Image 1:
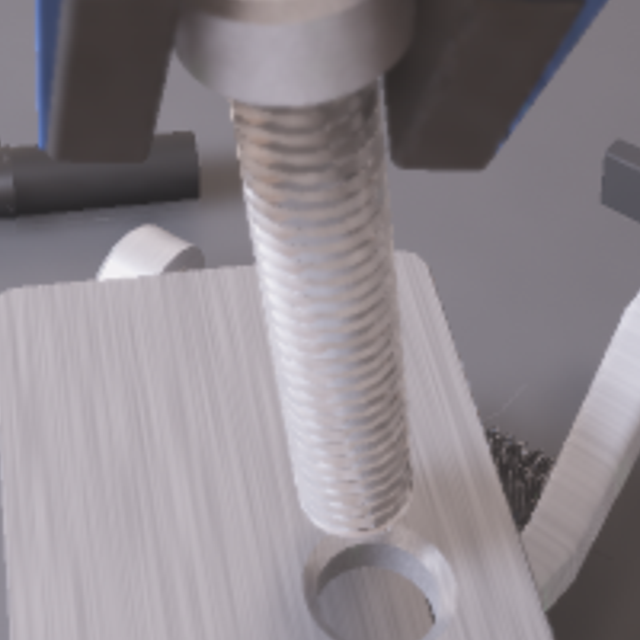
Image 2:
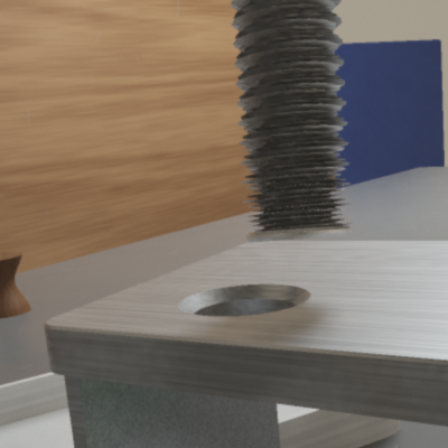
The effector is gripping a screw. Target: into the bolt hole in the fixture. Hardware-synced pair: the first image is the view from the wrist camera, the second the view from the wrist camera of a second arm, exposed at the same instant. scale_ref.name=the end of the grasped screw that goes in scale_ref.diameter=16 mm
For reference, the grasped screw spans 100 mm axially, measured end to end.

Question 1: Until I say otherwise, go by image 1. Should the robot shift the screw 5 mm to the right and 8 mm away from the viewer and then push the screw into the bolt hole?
Not yet. That move goes the wrong way. Tilt the screw's back end 7 degrees to the right and 6 degrees away from the viewer, pivoting on its lower end. Move the screw 5 mm to the right and 8 mm toward the viewer. Then slide it straight in.
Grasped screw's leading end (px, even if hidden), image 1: (356, 488)
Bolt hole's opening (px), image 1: (379, 587)
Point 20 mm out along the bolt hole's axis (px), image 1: (391, 494)
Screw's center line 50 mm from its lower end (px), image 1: (324, 253)
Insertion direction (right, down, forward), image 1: [-0.01, 0.79, 0.61]
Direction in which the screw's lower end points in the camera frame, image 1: [0.14, 0.73, 0.67]
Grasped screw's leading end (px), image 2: (298, 239)
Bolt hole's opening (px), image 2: (243, 299)
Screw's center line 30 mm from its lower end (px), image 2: (286, 33)
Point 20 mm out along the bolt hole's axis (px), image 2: (232, 170)
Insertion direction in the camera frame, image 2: [0.11, 0.97, 0.22]
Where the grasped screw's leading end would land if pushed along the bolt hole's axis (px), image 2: (302, 299)
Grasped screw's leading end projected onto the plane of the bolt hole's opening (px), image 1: (351, 529)
